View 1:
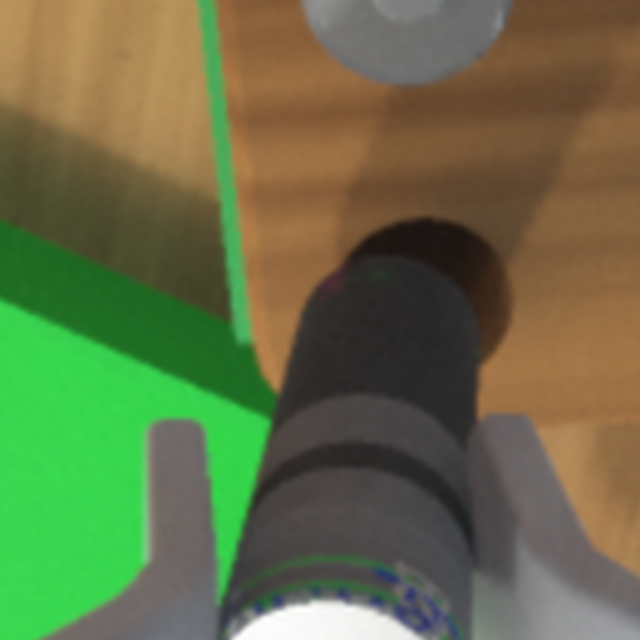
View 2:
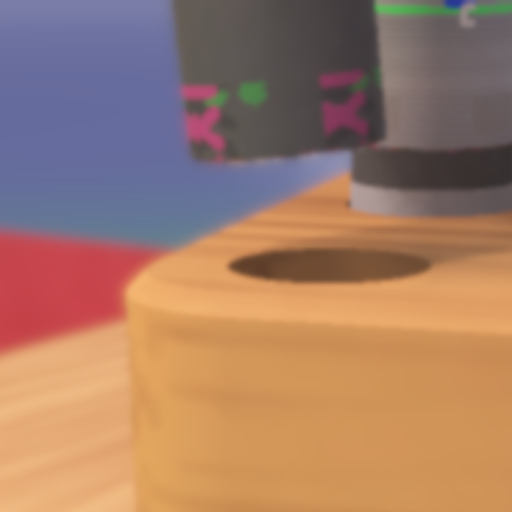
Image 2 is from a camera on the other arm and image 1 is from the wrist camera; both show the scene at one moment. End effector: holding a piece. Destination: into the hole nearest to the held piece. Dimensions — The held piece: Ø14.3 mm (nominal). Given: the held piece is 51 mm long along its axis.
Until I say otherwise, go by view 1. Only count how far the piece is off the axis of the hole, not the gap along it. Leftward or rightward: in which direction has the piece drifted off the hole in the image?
Leftward

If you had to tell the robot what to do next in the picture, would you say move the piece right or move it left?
I'd say move it right.

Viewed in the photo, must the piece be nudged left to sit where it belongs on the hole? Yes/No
No

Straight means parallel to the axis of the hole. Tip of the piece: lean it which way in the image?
Left
